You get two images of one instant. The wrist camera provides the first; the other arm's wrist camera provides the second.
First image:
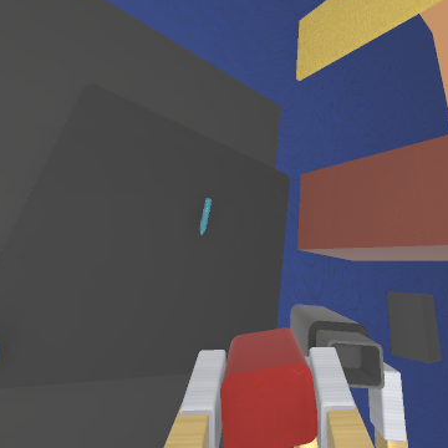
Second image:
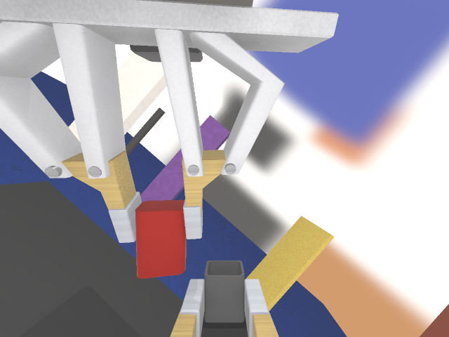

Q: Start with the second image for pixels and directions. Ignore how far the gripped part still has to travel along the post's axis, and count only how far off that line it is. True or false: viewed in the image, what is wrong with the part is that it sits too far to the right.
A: False
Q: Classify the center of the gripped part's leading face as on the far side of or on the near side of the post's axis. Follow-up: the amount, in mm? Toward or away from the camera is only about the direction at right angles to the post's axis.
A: 6 mm to the far side
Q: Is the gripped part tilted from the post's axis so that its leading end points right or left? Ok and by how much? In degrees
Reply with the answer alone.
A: 1.1 deg left
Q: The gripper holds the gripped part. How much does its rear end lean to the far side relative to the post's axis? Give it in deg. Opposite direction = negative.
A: -6.0
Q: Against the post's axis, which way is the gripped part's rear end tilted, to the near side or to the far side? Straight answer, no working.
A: Near side
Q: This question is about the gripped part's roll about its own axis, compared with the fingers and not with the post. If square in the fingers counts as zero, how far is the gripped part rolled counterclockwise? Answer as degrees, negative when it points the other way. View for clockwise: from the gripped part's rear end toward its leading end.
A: 6.1
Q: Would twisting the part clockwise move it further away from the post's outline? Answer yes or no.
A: No
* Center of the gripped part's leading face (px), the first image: (264, 357)
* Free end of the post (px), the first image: (355, 364)
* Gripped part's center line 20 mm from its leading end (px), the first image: (266, 382)
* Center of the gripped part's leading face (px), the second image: (163, 265)
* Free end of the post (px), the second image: (224, 267)
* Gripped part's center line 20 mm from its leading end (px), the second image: (163, 230)
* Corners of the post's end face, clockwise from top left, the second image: (206, 260), (242, 260), (244, 276), (204, 276)
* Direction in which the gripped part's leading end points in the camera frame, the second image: [-0.04, 0.99, 0.11]
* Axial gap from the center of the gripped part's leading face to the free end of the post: 1 mm
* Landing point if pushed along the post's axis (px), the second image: (163, 267)
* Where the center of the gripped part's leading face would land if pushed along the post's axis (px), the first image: (264, 356)
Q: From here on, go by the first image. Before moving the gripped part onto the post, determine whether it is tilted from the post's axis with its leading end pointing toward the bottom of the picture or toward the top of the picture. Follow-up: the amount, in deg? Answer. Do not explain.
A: 5.8 deg up
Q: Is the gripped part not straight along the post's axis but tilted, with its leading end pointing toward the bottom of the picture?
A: No
